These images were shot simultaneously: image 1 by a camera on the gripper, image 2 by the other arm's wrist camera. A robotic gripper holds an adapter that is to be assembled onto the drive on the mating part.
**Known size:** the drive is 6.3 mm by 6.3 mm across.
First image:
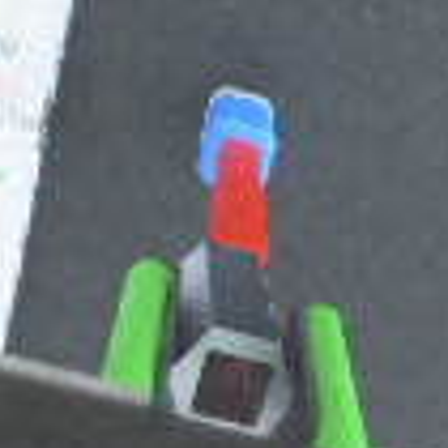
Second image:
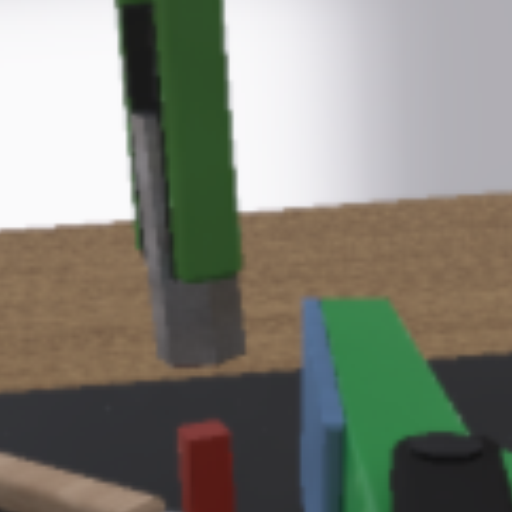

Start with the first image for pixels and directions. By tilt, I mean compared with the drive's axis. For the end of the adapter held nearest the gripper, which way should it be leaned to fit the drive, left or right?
left
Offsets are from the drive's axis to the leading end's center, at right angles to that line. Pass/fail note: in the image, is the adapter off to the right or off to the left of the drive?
Off to the left
